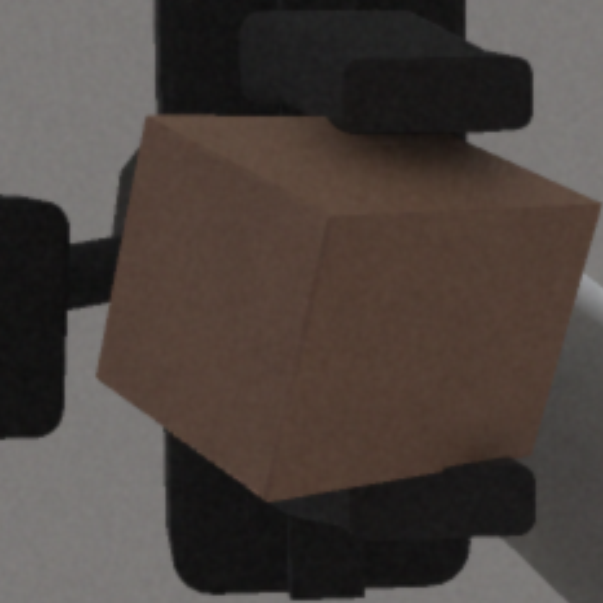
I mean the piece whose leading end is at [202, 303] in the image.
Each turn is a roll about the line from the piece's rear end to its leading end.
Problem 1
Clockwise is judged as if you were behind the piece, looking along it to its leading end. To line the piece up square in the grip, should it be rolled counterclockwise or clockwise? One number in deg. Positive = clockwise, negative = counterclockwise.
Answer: 20
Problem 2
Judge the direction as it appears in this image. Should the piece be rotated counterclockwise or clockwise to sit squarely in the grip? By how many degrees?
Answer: 20° counterclockwise
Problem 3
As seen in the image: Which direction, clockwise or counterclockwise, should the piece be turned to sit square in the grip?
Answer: counterclockwise
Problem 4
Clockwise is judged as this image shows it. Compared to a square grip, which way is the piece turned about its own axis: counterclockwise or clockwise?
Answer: clockwise
